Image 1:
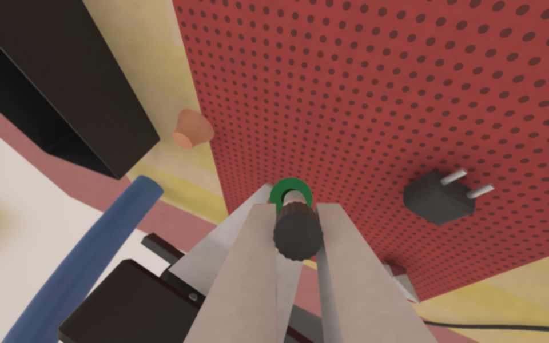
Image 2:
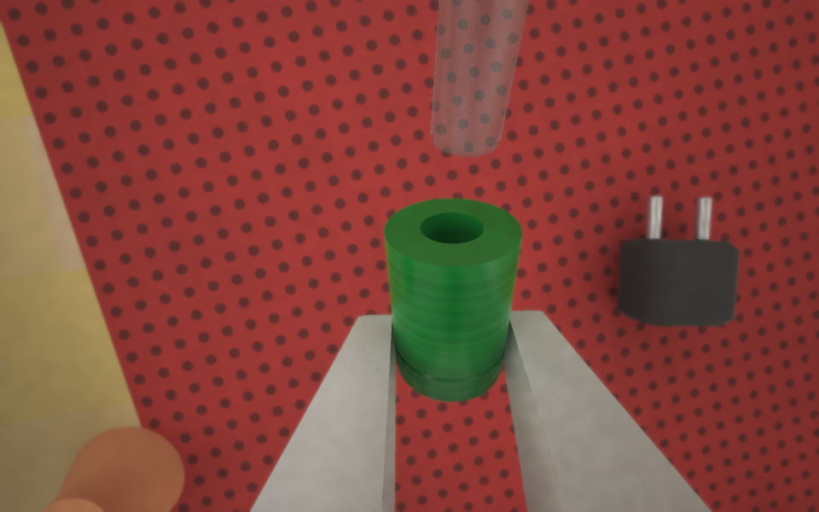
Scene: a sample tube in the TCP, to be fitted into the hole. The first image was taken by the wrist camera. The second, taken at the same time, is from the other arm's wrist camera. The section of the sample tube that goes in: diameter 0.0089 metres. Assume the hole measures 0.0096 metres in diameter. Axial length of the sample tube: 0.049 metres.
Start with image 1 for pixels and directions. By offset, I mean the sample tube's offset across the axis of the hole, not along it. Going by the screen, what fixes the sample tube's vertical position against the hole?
Bring it higher
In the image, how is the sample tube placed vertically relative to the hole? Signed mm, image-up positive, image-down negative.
-1 mm
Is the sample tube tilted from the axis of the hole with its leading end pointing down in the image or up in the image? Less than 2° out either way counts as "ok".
Up
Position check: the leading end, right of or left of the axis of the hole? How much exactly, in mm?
1 mm right
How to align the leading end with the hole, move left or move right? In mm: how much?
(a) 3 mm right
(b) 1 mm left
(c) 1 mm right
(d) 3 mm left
b
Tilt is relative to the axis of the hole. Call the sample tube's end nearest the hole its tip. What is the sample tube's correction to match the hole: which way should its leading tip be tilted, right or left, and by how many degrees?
Left, 2 degrees
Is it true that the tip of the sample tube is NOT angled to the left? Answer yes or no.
yes
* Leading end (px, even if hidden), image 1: [294, 200]
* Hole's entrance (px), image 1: [291, 198]
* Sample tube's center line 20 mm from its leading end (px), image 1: [295, 210]
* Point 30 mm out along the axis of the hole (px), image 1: [294, 196]
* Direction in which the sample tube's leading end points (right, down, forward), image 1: [0.07, -0.03, 1.00]
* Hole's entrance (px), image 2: [451, 226]
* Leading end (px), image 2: [464, 141]
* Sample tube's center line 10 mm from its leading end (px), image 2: [475, 57]
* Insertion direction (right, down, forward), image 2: [0.04, 0.84, 0.55]
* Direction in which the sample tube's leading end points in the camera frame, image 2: [-0.02, 0.73, 0.68]
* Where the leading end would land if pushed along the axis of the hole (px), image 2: [460, 228]
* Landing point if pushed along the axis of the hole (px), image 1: [293, 200]
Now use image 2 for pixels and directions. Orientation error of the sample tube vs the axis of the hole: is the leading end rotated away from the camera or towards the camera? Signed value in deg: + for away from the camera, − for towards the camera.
9
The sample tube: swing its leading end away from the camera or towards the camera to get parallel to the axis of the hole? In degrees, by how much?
9° towards
